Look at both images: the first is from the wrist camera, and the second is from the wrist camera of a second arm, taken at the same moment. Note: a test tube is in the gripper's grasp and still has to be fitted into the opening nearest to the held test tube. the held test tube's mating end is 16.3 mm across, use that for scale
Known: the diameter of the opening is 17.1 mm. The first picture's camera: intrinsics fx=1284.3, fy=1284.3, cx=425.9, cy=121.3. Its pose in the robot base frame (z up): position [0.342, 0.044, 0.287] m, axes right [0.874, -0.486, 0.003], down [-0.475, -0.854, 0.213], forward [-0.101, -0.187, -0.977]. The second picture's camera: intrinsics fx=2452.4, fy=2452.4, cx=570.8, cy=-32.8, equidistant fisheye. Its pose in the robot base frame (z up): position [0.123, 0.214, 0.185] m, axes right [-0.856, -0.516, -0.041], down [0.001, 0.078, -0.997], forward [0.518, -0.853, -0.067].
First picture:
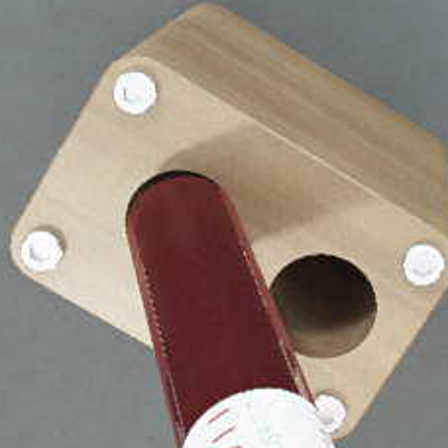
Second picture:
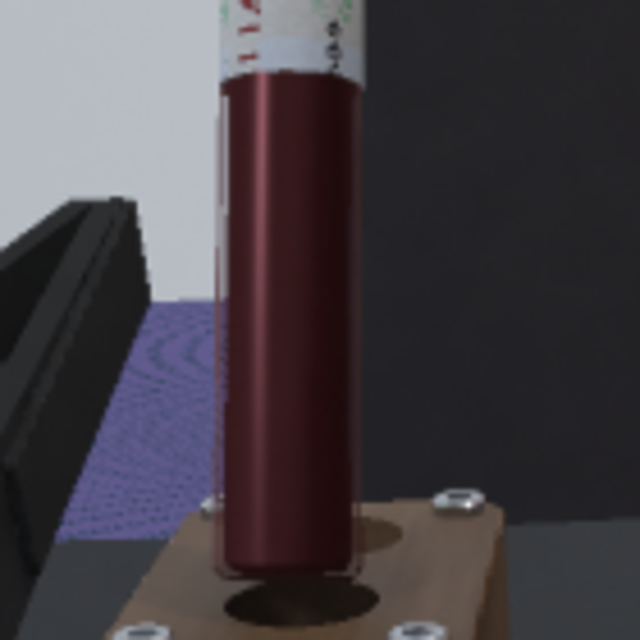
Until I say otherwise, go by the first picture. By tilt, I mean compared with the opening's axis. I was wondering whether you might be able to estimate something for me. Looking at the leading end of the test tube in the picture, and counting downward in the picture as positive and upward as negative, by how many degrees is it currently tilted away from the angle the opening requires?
-12°

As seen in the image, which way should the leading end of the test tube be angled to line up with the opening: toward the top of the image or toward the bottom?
bottom

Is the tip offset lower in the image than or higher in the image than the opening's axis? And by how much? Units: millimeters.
higher, 1.2 mm

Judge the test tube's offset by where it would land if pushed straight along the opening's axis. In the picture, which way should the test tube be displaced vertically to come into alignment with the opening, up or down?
Down

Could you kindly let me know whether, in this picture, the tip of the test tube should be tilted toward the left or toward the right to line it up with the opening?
The tip should be tilted toward the right.

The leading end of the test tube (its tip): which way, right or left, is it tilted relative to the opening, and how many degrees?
Left, 18°
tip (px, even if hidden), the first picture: (181, 222)
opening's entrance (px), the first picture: (181, 224)
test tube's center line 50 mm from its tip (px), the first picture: (246, 423)
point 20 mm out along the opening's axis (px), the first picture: (154, 267)
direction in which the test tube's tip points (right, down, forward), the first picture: [-0.31, -0.39, 0.86]
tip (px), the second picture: (287, 578)
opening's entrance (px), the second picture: (301, 602)
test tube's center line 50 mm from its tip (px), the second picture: (289, 134)
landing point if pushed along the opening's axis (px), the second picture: (289, 603)
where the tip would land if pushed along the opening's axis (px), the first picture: (184, 217)
